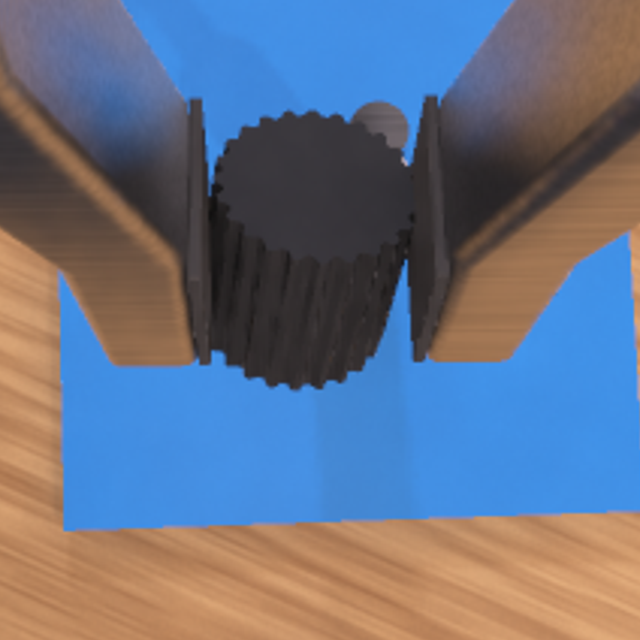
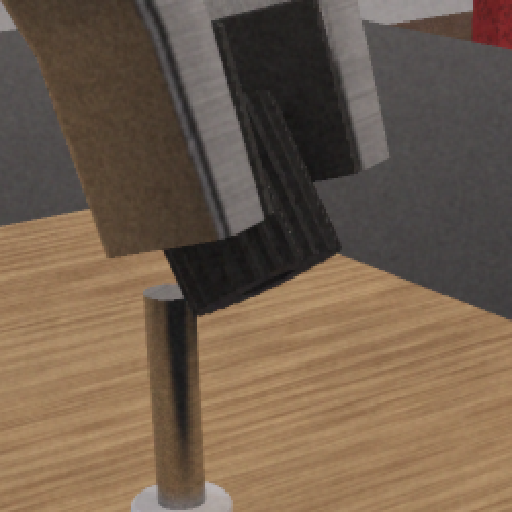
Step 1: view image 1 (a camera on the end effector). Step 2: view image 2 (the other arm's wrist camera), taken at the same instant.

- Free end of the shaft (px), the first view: (378, 130)
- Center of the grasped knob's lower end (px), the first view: (291, 314)
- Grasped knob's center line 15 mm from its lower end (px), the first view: (309, 224)
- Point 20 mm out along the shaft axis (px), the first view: (394, 84)
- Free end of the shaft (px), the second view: (169, 291)
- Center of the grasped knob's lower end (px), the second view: (267, 282)
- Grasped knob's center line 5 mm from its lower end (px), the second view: (251, 246)
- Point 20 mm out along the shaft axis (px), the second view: (160, 148)
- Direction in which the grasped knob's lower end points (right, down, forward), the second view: [0.42, 0.91, 0.07]
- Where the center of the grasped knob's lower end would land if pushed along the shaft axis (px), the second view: (269, 340)
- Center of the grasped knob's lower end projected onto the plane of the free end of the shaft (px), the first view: (290, 321)
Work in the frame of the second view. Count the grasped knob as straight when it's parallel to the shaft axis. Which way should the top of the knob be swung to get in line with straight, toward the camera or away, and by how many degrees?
Toward the camera, 24.4°
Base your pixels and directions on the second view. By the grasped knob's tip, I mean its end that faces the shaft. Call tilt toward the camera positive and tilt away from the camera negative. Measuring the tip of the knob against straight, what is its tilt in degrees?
+24.4°
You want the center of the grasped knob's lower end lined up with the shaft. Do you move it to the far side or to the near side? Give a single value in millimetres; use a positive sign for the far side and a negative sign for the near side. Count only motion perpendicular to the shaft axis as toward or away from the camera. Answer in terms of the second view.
21.3
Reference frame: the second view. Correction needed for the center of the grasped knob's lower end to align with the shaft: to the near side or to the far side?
Far side
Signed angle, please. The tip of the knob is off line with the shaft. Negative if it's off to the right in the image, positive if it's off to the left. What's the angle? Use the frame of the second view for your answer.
-22.2°
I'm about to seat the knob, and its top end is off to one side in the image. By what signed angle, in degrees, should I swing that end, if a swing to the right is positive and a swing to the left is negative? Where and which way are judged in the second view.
22.2°
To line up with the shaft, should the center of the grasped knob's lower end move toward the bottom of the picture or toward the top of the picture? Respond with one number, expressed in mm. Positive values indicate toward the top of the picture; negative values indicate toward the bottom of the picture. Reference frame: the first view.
22.7
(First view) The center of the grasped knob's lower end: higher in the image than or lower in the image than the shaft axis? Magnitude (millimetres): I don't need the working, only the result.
22.7 mm lower
